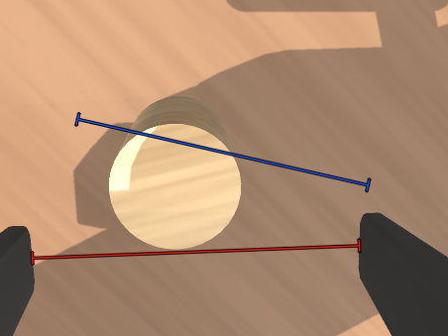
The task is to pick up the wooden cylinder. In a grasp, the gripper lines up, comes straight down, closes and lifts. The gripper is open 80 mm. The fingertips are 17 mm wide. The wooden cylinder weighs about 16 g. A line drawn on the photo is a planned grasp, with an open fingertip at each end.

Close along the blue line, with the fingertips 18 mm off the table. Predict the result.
It's held firmly, and lifts cleanly.
